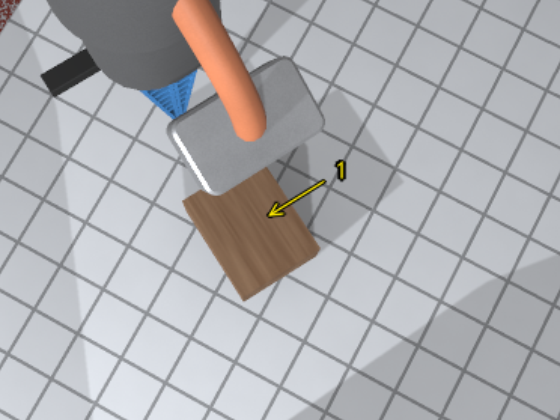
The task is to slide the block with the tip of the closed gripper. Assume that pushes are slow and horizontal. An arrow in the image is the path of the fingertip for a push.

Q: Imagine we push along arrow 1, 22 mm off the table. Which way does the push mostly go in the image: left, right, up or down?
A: left

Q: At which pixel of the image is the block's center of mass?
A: [250, 229]

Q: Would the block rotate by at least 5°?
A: No
